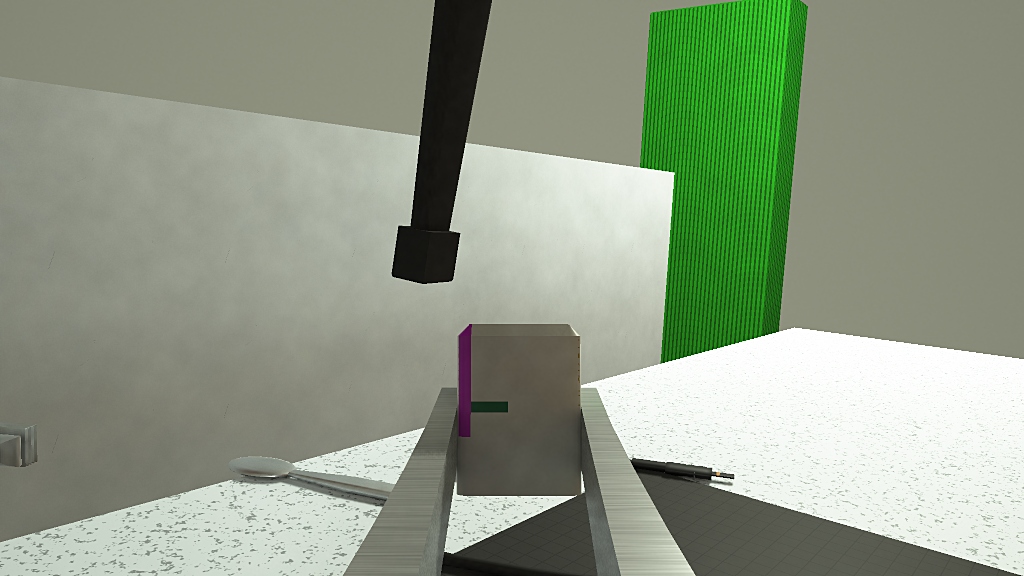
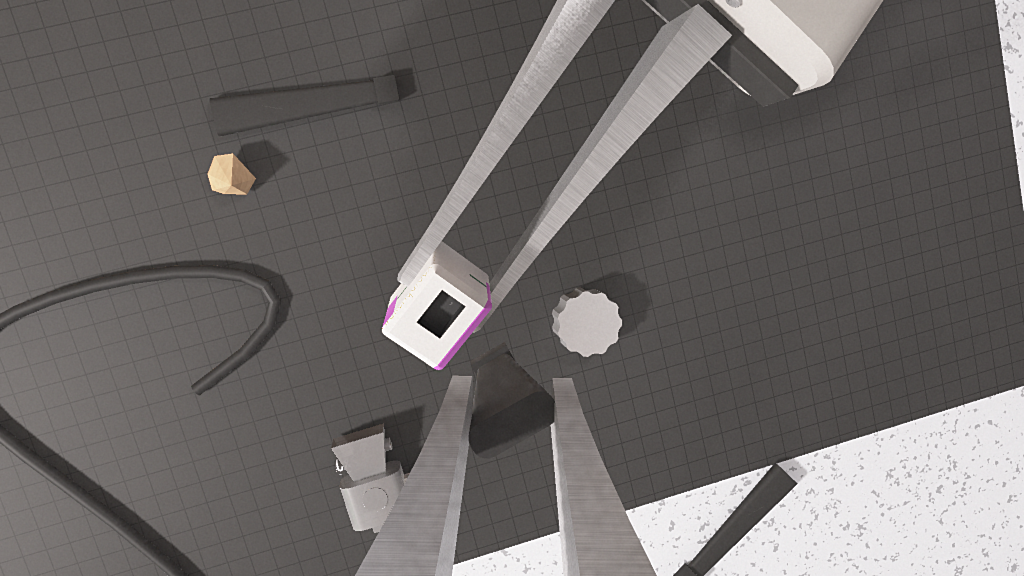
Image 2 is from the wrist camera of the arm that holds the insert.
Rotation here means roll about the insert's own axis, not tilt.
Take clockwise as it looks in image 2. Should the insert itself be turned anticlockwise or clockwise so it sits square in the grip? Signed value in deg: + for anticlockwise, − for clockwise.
-30
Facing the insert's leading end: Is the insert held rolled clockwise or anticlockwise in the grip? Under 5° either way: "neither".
clockwise
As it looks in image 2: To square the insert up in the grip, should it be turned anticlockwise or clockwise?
clockwise
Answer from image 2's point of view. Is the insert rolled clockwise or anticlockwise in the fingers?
anticlockwise
